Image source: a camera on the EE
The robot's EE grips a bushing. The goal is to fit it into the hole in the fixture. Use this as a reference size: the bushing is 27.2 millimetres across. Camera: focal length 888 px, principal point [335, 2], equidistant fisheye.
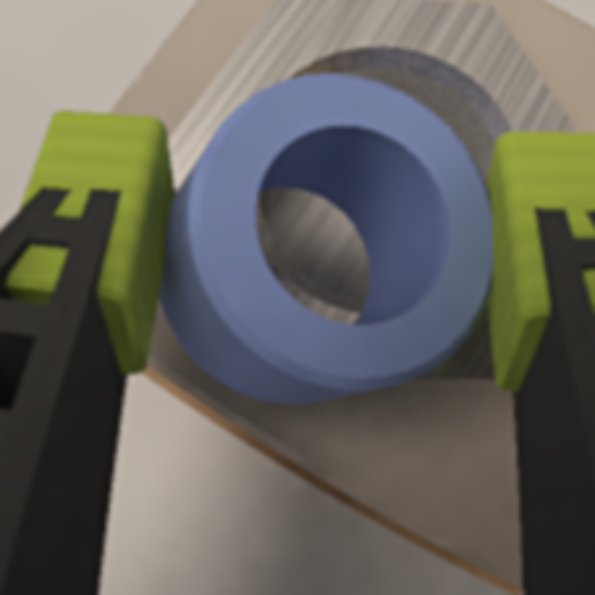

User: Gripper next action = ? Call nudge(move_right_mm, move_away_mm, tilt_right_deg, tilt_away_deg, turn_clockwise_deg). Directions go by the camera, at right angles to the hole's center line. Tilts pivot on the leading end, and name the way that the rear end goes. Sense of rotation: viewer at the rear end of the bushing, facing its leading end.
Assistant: nudge(8.8, 12.6, -18, -2, 0)

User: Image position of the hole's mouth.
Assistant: [383, 174]

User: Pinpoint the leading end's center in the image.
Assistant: [290, 268]

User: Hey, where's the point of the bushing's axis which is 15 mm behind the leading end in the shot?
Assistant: [342, 232]

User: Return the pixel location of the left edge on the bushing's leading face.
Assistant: [156, 242]

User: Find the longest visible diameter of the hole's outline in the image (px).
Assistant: 251 px

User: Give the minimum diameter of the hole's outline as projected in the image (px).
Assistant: 236 px

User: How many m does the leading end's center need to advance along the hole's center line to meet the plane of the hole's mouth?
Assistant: 0.0054 m

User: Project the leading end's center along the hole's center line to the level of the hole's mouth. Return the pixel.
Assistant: [291, 279]

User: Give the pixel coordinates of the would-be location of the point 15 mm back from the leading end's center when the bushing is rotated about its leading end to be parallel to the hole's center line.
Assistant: [285, 230]

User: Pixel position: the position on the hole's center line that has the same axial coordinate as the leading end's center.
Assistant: [386, 157]
